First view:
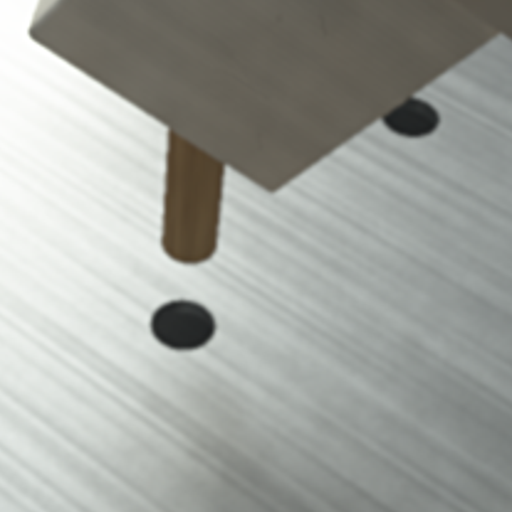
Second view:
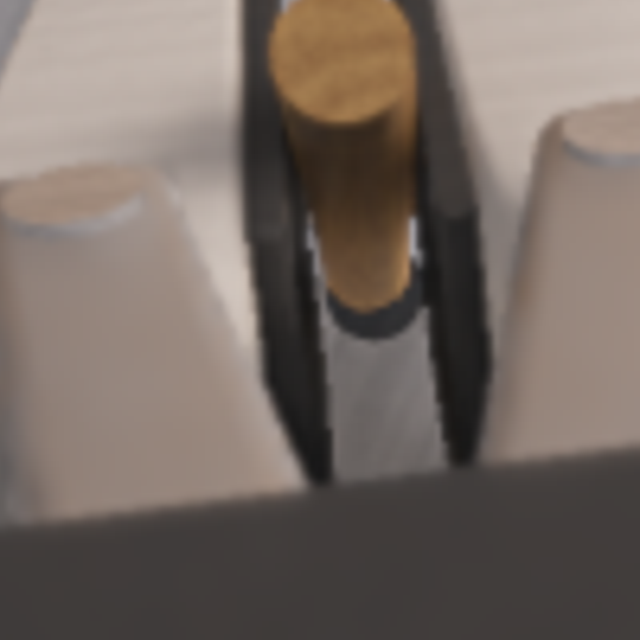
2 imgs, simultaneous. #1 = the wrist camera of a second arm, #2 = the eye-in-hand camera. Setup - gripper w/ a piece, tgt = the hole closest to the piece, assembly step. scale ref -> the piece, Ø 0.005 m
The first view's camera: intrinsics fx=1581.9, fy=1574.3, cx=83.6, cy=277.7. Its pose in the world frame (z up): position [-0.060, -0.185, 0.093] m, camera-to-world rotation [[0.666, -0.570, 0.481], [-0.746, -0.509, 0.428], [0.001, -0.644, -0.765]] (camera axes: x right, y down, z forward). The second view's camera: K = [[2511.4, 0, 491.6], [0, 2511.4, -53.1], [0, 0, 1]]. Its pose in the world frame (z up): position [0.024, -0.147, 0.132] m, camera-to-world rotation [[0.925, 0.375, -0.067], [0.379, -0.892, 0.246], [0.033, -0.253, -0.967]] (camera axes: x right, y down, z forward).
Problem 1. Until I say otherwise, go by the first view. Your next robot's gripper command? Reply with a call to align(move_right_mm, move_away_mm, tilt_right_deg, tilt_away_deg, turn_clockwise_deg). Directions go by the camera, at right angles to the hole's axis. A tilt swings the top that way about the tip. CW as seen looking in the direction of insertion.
align(0.0, 0.3, 0, 0, 0)
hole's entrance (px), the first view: (183, 325)
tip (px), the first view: (189, 243)
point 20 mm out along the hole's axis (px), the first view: (194, 178)
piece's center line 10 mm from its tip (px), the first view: (195, 164)
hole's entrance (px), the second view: (374, 290)
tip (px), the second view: (366, 265)
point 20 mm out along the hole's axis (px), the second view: (369, 245)
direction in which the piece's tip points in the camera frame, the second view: [-0.03, 0.25, 0.97]
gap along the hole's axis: 0.0120 m
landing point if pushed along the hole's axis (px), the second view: (369, 291)
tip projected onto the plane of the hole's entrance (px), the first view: (182, 327)
